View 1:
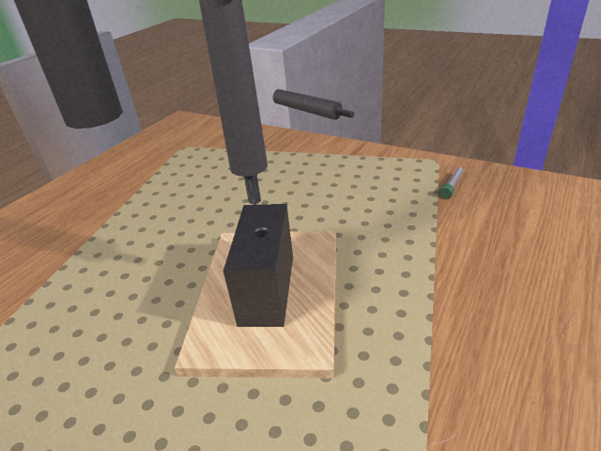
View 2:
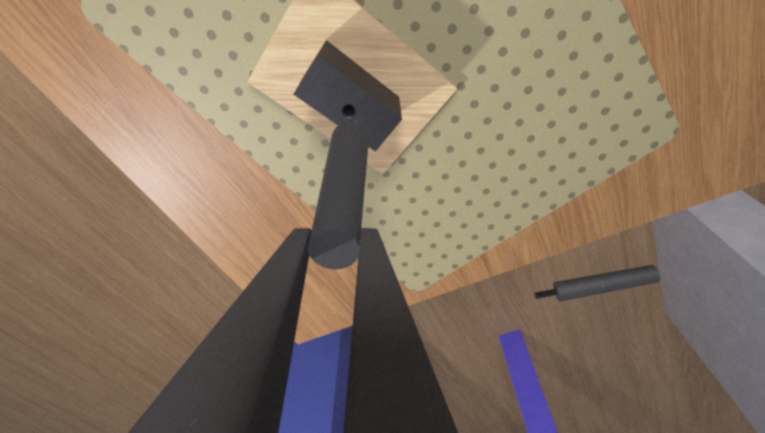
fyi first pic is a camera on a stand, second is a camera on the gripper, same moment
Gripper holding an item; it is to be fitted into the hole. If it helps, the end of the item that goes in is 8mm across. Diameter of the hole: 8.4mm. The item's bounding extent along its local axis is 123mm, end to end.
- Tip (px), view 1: [254, 201]
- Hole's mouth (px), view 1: [261, 232]
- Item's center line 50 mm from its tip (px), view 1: [241, 123]
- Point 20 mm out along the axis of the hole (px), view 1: [257, 206]
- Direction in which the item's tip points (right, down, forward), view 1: [0.08, 0.79, 0.60]
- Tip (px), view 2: [352, 124]
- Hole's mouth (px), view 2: [349, 111]
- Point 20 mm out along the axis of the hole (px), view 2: [347, 122]
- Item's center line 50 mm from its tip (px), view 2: [347, 160]
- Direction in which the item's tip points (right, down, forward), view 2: [0.00, -0.58, 0.81]
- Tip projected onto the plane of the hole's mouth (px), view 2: [354, 112]
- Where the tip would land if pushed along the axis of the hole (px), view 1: [259, 229]
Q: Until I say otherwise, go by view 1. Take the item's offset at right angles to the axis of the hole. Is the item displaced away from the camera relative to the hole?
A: Yes
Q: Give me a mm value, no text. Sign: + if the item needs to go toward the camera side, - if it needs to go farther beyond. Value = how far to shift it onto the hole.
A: 3.3
